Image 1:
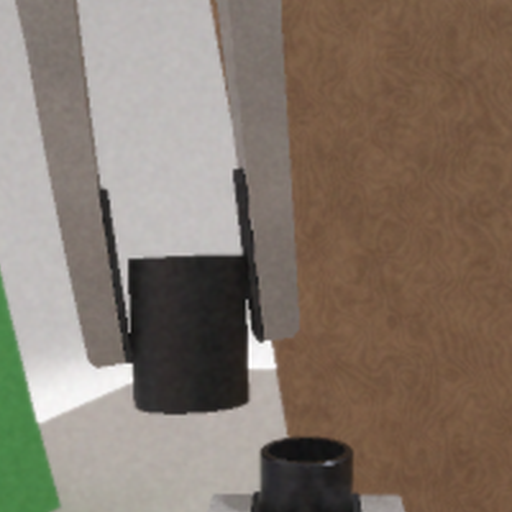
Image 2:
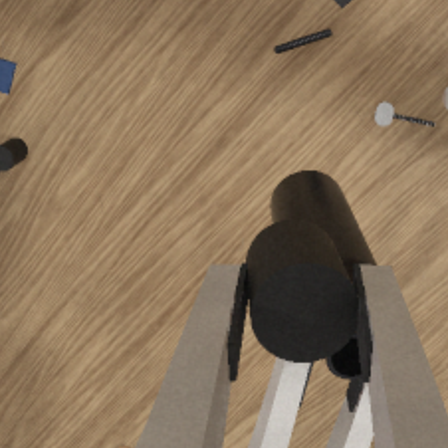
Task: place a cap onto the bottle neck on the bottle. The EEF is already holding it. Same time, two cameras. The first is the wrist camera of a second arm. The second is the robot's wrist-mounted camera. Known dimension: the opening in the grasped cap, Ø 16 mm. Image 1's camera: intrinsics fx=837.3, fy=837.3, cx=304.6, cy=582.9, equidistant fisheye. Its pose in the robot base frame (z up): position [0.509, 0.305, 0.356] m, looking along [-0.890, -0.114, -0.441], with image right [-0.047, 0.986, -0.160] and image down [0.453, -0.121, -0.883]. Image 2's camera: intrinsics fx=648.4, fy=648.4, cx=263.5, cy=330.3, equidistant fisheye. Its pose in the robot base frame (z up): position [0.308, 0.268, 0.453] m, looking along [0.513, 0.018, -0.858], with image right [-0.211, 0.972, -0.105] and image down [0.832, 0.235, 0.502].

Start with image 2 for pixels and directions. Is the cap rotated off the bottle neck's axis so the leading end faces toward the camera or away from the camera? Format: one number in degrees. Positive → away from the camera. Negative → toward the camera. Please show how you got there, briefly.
Leading end at (291, 263)
20 mm back along its center line: (302, 300)
If it were straight, that would be at (301, 308)
The difference has a component of 7.4 px toward the camera
At about 4.46 px/mm, that's 7.4 / 4.46 = 1.7 mm
Its tail end leans asin(1.7 / 20) = 5° that way, so its leading end points away from the camera
Final answer: +5
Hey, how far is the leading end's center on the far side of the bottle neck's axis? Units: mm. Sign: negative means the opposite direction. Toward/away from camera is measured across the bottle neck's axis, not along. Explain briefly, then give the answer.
Image 2: leading end at (291, 263), bottle neck at (354, 357)
Image 1: leading end at (191, 404), bottle neck at (306, 449)
Let g be the gap along the axis, d the offset away from image 2's camera, and s the offset to the right in image 2
s ≈ -8.4 mm
In image 2 it looks -23.8 mm out along the axis: 0.59 g + 0.81 d + 0.04 s = -23.8
In image 1 it looks 8.2 mm out along the axis: 0.95 g - 0.28 d + 0.13 s = 8.2
Solving: g = 1.0 mm, d = -29.7 mm
Final answer: -29.7
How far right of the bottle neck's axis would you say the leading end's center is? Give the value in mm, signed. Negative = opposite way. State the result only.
-8.4
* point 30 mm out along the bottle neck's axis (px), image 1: (307, 248)
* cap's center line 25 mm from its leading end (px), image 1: (187, 263)
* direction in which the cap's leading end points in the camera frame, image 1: [0.01, 0.93, 0.37]
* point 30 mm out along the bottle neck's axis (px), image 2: (377, 438)
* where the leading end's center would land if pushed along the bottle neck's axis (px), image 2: (291, 261)
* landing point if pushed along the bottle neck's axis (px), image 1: (192, 409)
